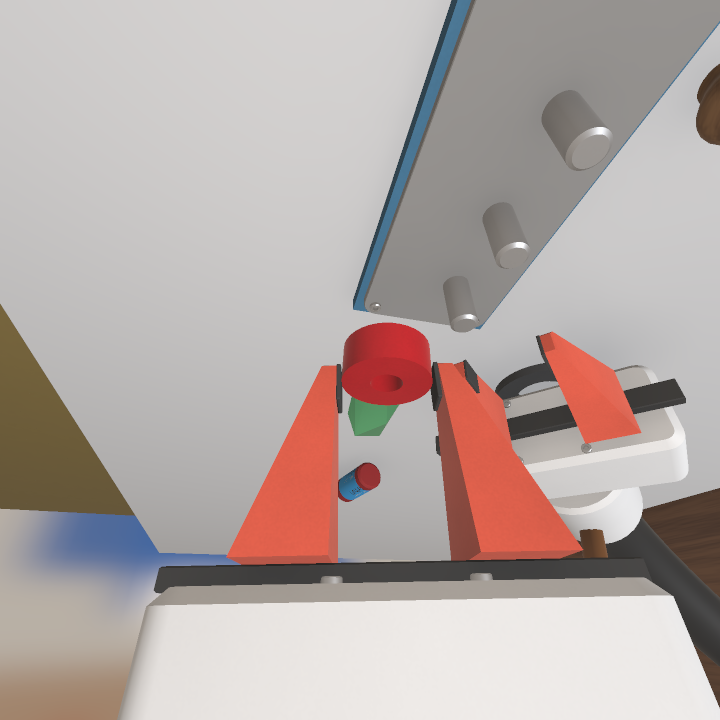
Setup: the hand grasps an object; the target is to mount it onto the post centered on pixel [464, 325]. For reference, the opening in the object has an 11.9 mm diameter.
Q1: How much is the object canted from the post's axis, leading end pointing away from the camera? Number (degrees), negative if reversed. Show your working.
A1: If it were straight, the object would be seen about 54° from end-on
It's seen about 53° from end-on
Its tail end leans 54 - 53 = 1° nearer to the camera, so its leading end points further from the camera
Answer: 1
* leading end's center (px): [386, 350]
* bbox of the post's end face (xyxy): [453, 318, 475, 332]
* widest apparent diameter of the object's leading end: 86 px
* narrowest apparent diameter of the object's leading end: 51 px
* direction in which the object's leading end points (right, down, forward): [0.04, -0.82, 0.58]
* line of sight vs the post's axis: 52 degrees
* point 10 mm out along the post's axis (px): [469, 345]
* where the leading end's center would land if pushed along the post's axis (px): [384, 327]
